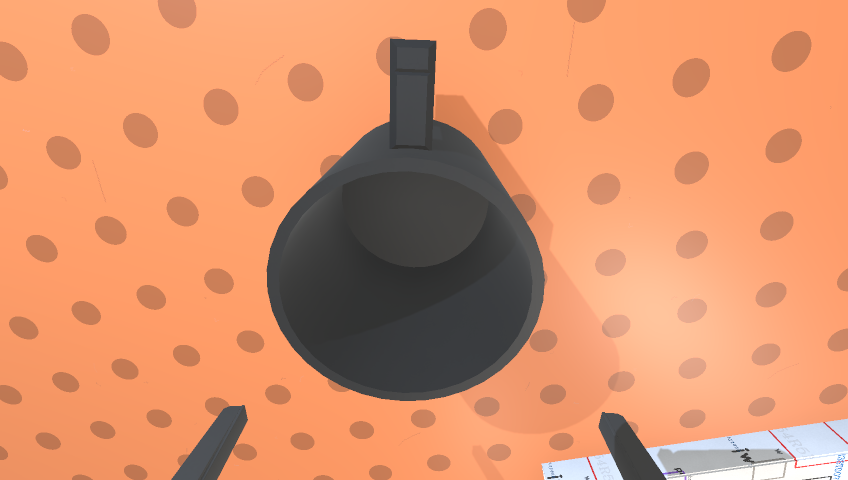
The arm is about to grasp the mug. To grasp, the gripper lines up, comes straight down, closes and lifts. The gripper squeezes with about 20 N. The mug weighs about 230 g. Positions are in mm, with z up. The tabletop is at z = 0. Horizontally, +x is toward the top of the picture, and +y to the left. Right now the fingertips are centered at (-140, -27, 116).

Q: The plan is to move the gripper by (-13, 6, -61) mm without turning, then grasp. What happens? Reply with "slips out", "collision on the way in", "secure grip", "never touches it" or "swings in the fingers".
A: slips out

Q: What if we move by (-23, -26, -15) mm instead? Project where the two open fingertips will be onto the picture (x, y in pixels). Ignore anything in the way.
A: (357, 431) and (649, 436)

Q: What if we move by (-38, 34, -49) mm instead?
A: (232, 387) and (456, 392)

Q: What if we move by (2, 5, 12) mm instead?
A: (204, 447) and (602, 455)

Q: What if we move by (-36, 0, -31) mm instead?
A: (298, 420) and (550, 425)
